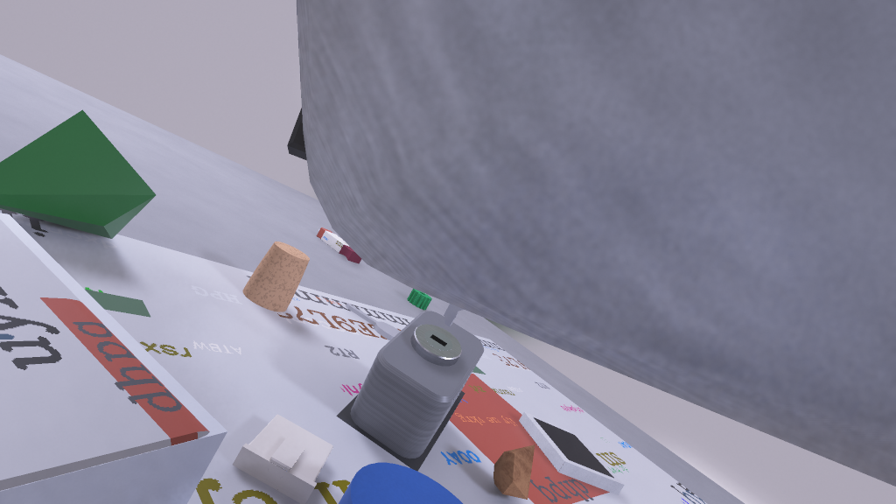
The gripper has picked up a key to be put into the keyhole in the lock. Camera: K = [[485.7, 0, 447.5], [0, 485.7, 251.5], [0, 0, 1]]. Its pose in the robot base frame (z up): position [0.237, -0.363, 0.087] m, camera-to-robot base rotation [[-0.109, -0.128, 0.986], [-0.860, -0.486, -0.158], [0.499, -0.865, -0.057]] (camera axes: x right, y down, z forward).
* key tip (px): (448, 324)
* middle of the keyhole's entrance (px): (438, 340)
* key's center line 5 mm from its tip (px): (453, 314)
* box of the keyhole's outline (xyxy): [429, 334, 447, 346]
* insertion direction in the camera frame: [-0.41, 0.83, 0.37]
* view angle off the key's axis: 60.5 degrees
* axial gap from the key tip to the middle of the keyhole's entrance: 11.6 mm
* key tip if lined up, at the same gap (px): (450, 318)
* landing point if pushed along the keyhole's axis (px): (436, 347)
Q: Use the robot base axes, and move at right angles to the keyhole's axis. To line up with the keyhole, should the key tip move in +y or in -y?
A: -y
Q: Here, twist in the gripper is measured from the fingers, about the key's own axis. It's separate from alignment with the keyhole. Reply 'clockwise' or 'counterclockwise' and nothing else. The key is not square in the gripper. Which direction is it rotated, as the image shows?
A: clockwise
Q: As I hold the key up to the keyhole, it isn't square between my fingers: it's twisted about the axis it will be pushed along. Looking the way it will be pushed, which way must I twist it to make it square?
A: Counterclockwise
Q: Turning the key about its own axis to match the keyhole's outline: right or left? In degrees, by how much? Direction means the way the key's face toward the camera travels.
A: Hard to tell from this view: somewhere between 18.0 degrees left and 10.0 degrees right. A closer look or another angle would help.
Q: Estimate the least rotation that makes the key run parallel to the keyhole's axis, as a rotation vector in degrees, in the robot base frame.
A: [0, 0, 0]
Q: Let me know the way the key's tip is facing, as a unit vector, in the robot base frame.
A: [0.31, -0.10, -0.95]
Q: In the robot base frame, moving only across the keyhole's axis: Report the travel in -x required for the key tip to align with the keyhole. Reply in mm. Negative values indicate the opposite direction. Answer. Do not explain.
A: -5.0
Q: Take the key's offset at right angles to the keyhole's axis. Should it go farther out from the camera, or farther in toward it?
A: Farther out from the camera, 5.2 mm.
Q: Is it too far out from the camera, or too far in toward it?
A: Too far in toward the camera, 5.2 mm.
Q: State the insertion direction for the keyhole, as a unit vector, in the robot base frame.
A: [0.30, -0.11, -0.95]
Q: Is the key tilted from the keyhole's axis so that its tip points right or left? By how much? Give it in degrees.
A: left, 0.5 degrees
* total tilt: 0.6 degrees
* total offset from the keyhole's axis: 5.3 mm
